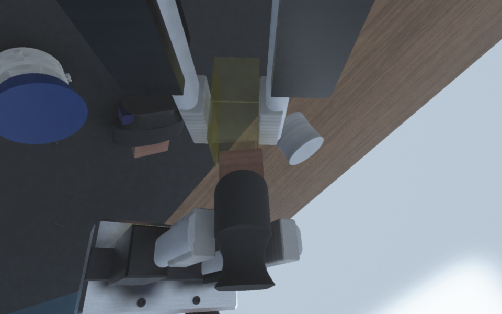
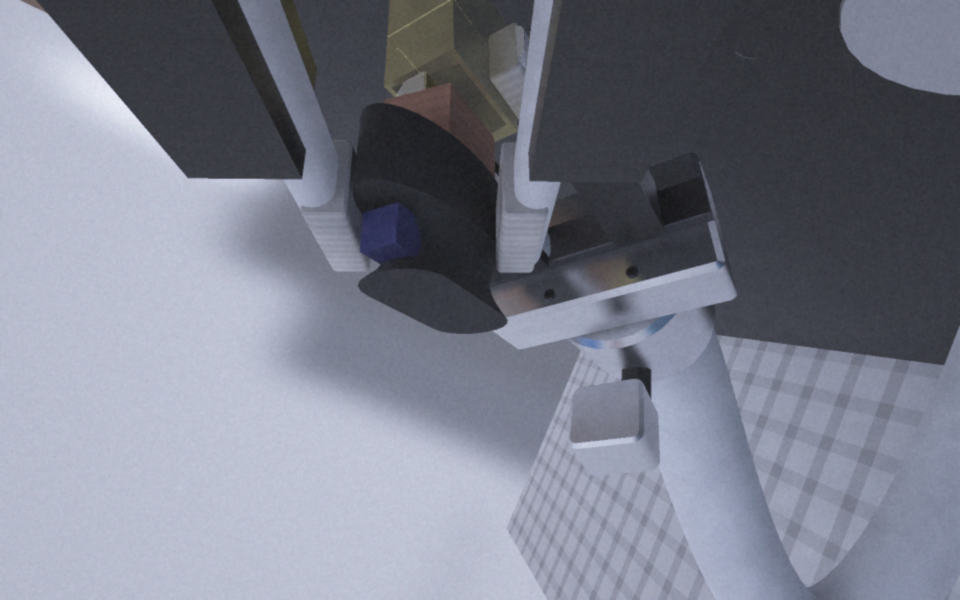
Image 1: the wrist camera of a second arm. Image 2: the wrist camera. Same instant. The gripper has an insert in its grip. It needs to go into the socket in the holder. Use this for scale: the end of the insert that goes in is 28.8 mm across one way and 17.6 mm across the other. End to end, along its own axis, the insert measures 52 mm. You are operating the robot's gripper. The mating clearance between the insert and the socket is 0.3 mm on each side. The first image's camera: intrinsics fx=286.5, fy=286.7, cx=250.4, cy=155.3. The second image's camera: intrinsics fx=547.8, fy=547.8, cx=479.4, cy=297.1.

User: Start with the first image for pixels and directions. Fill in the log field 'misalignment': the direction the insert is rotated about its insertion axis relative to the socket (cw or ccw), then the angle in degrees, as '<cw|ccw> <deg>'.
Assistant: cw 3
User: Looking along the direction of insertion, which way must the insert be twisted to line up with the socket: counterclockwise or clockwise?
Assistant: counterclockwise
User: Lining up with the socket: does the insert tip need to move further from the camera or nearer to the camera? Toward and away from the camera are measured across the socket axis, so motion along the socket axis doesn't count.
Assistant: Nearer
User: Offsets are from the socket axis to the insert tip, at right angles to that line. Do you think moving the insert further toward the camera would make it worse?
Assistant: No
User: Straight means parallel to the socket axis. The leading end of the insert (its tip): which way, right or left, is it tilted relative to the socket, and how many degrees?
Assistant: Left, 4°
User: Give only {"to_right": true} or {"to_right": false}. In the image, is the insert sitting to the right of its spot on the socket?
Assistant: {"to_right": true}
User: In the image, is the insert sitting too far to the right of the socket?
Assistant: Yes
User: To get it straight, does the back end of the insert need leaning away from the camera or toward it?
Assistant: Away from the camera
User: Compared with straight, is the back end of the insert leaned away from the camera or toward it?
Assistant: Toward the camera
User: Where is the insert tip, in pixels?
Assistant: [239, 162]
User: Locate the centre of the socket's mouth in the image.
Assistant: [234, 155]
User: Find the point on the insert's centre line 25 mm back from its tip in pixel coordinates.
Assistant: [241, 217]
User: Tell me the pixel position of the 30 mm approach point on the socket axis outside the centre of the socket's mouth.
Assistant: [231, 222]
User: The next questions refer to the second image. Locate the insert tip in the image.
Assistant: [444, 120]
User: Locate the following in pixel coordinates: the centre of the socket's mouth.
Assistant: [454, 110]
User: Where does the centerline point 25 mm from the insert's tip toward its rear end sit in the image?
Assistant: [442, 204]
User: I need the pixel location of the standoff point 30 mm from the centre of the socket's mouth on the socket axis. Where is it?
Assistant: [455, 203]
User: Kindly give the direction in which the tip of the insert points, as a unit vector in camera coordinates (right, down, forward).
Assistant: [0.00, -0.93, 0.36]
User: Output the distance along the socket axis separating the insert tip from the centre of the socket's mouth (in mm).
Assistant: 3.2
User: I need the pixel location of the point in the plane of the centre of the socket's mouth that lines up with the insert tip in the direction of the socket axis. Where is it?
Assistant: [444, 111]
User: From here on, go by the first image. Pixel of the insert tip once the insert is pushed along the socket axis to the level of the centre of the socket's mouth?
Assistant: [240, 156]
